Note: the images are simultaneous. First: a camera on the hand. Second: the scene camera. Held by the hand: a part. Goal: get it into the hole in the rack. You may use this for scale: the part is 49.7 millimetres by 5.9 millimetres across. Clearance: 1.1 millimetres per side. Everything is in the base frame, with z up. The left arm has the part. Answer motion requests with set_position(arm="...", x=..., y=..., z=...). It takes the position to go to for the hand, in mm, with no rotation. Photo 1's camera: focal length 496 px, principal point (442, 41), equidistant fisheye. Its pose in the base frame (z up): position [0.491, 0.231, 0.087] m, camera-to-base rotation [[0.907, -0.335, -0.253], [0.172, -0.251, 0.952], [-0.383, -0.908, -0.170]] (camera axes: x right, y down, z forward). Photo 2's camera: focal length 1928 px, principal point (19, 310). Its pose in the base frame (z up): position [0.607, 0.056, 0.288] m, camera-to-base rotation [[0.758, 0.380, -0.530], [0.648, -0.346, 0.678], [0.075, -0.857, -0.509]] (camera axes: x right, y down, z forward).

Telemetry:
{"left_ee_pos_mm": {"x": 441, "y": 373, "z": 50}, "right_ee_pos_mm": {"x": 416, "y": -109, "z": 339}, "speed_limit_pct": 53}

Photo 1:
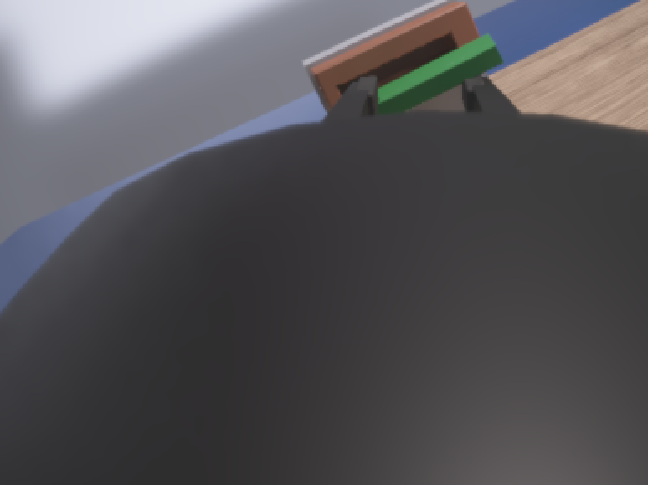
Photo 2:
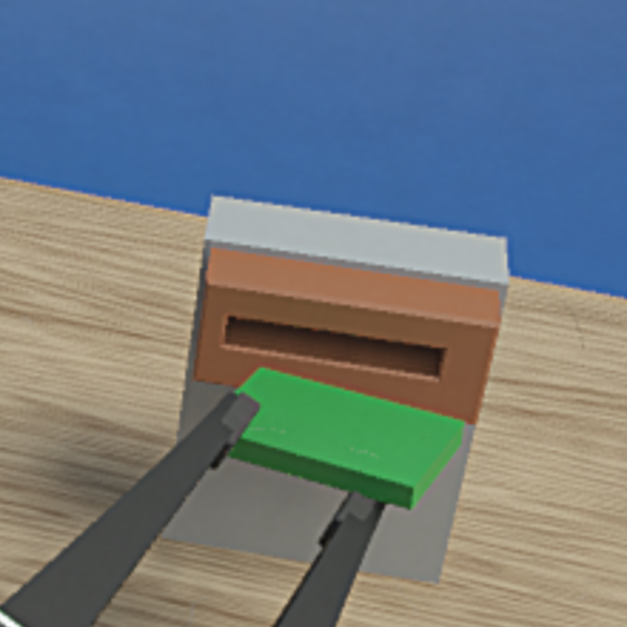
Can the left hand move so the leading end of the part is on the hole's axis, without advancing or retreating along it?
set_position(arm="left", x=435, y=369, z=52)

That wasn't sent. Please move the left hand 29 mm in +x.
set_position(arm="left", x=470, y=373, z=50)

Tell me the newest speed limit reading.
53%
